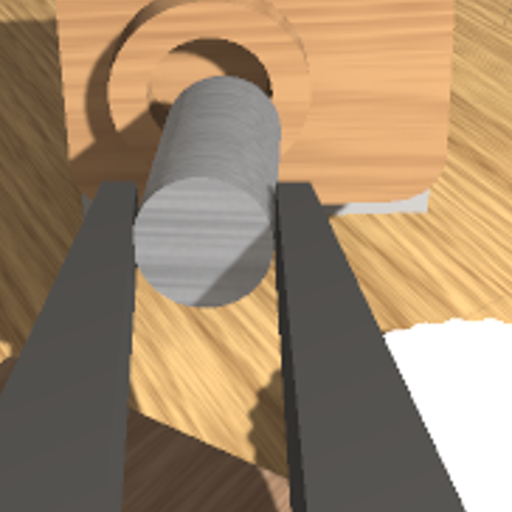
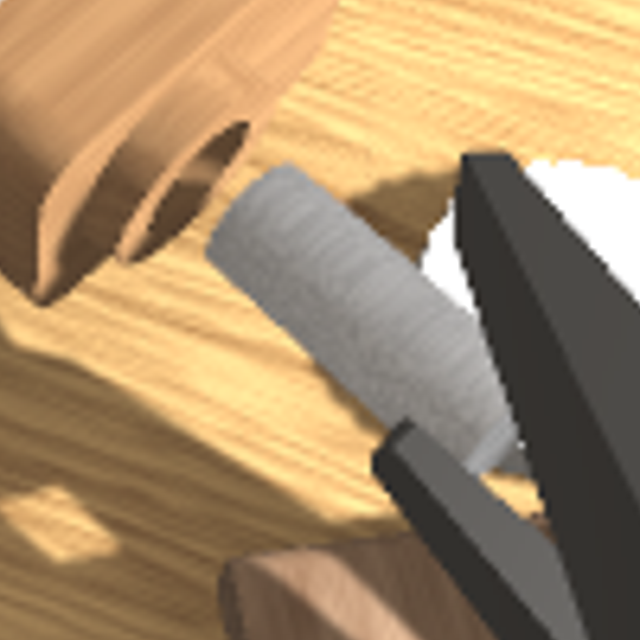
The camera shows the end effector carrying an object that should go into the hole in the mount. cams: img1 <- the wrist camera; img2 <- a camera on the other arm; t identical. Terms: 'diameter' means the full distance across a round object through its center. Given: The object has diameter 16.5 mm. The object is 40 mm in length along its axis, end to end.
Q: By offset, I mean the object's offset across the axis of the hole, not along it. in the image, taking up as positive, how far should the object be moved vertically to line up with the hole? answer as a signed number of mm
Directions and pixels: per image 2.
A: -0.9 mm

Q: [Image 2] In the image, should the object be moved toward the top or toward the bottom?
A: Bottom

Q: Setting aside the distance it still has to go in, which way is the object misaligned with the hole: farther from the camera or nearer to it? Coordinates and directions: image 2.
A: Farther

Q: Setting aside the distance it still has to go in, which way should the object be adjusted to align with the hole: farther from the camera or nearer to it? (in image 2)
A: Nearer

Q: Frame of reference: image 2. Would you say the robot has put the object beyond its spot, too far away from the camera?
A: Yes

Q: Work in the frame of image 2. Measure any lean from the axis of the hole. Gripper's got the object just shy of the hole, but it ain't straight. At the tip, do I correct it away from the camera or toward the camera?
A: Toward
